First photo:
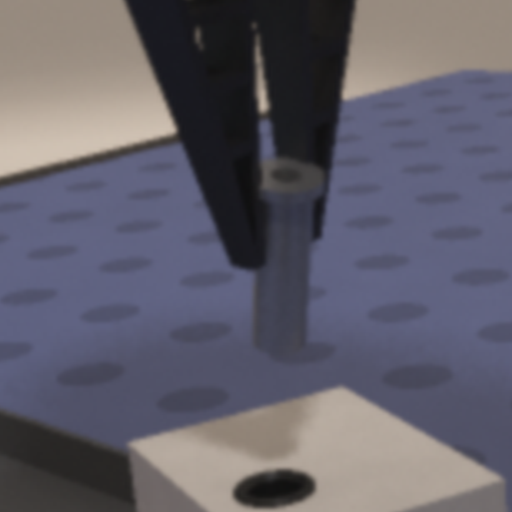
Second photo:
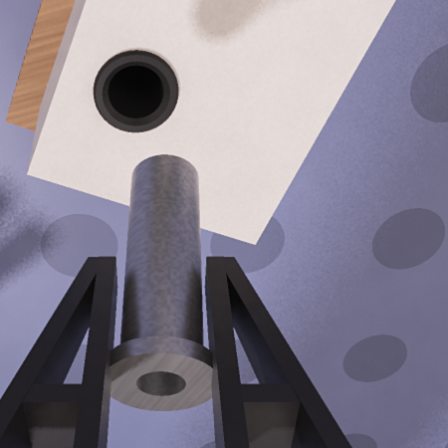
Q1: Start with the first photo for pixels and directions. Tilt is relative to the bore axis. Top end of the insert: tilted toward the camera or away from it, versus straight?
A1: Toward

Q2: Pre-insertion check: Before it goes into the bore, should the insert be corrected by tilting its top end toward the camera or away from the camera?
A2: Its top end should be tilted 15° away from the camera.

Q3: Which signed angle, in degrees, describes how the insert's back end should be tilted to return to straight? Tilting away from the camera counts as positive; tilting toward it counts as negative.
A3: +15°

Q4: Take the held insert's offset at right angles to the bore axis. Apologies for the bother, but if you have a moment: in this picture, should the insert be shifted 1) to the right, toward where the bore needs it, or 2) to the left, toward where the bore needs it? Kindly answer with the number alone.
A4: 2

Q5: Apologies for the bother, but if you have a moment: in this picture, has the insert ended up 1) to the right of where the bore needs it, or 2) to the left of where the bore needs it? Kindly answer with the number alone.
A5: 1

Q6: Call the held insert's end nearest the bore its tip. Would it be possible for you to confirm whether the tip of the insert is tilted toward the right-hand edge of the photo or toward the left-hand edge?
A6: It is tilted toward the left-hand edge.

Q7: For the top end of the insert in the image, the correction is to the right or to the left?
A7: left
